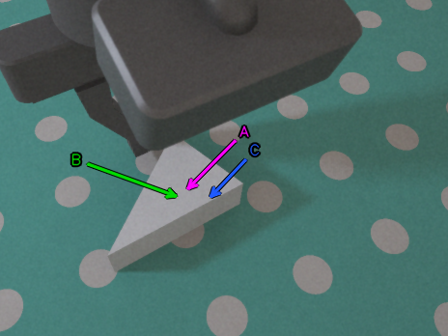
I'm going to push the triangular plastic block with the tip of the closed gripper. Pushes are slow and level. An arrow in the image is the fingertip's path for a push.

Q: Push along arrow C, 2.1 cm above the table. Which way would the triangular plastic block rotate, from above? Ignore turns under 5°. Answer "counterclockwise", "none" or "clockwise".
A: clockwise
